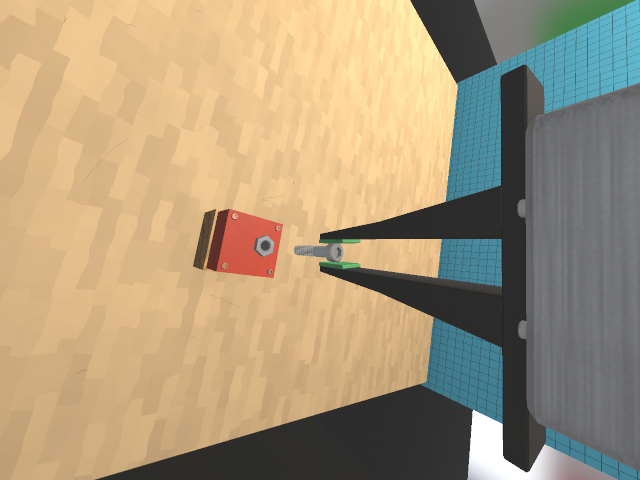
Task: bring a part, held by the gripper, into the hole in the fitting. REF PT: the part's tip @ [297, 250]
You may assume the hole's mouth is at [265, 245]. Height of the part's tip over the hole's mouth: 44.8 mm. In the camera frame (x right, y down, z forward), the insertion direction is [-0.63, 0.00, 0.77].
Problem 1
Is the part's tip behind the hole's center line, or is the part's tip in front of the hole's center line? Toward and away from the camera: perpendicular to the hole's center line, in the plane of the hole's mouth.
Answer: behind
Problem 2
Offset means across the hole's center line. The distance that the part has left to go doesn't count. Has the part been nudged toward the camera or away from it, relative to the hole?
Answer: Away from it
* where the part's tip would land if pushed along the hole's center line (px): [269, 248]
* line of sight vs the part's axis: 36°
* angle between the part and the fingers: 6°
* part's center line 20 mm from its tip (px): [314, 251]
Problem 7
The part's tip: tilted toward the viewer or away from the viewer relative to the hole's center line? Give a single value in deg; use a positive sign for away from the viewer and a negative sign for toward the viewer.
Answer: 0
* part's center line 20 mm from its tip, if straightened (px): [314, 251]
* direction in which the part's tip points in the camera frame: [-0.63, 0.00, 0.77]
